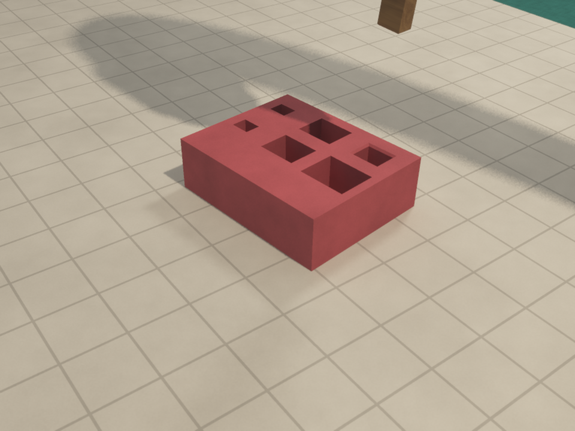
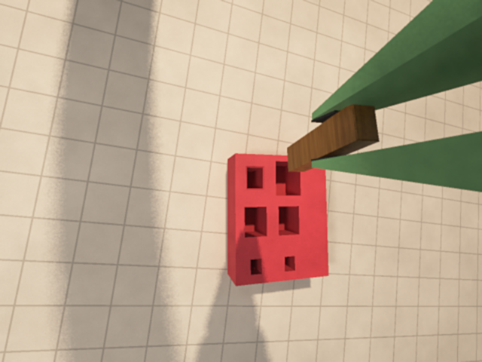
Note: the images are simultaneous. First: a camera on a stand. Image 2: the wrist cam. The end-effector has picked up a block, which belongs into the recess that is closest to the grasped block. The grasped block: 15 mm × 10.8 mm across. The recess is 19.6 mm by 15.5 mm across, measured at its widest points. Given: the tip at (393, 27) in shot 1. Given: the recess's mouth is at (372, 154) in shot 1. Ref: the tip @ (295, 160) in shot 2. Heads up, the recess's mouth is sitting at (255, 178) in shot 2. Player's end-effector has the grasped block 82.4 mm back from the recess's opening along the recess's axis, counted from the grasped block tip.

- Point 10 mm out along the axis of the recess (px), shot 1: (374, 140)
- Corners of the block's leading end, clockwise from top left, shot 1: (378, 24), (389, 20), (409, 29), (398, 34)
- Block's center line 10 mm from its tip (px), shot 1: (397, 9)
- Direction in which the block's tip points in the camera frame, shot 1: [-0.09, 0.77, 0.63]
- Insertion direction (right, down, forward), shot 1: [-0.01, 0.81, 0.59]
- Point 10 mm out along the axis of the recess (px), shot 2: (258, 177)
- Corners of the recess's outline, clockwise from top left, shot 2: (247, 167), (263, 167), (263, 188), (247, 188)
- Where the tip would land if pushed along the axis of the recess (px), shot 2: (254, 172)
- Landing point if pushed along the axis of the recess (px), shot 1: (379, 157)

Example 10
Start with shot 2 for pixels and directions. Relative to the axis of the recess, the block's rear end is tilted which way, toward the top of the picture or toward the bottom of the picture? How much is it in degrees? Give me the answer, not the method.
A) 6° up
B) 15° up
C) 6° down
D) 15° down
A

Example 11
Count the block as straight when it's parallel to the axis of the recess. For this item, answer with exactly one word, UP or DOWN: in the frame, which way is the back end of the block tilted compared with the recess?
UP

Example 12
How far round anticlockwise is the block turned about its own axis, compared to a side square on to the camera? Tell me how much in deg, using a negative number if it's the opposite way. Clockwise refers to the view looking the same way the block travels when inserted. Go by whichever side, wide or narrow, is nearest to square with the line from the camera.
-27

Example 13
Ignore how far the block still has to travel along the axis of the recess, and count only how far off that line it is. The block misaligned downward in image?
No

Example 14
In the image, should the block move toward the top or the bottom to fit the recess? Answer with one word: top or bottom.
bottom
